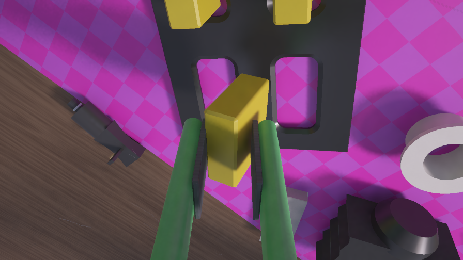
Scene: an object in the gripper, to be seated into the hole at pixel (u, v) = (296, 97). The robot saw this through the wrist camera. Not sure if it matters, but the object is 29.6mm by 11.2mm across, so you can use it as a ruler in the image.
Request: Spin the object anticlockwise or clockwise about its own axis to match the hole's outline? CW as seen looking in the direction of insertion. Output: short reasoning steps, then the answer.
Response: Across its leading end, its midline runs from [242, 106] to [265, 113]
Matched to the hole, that would run from [242, 108] to [265, 111]
So it's rolled about 7° clockwise
Answer: Anticlockwise
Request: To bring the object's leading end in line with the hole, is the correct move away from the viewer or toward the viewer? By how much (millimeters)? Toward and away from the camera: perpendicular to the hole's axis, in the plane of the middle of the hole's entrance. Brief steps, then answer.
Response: Leading end at [253, 109], hole at [296, 97]
Gap along the axis ≈ 21.5 mm
Pushed straight in, it lands at [261, 83]
Its miss has a component of 6.5 px toward the viewer
Scale that way ≈ 2.02 px/mm
Offset = 6.5 / 2.02 = 3.2 mm
Answer: Away, 3.2 mm
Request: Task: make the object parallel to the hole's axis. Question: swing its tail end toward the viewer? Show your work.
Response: Leading end at [253, 109]
20 mm back along its center line: [230, 139]
If it were straight, that would be at [243, 141]
The difference has a component of 1.7 px away from the viewer
At about 2.3 px/mm, that's 1.7 / 2.3 = 0.7 mm
Its tail end leans asin(0.7 / 20) = 2° that way, so its leading end points toward the viewer
Answer: Yes
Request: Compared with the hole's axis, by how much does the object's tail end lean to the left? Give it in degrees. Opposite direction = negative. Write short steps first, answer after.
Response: Leading end at [253, 109]
20 mm back along its center line: [230, 139]
If it were straight, that would be at [243, 141]
The difference has a component of 13.2 px to the left
At about 2.97 px/mm, that's 13.2 / 2.97 = 4.4 mm
Its tail end leans asin(4.4 / 20) = 13° that way, so its leading end points to the right
Answer: 13
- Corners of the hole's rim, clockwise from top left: [274, 58], [318, 58], [315, 131], [277, 129]
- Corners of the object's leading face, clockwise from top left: [243, 74], [267, 80], [262, 141], [241, 134]
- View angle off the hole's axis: 30°
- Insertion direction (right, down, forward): [0.22, -0.58, 0.78]
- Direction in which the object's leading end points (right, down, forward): [0.44, -0.55, 0.71]
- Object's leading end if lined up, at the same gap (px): [292, 125]
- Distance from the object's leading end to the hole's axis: 16.0 mm
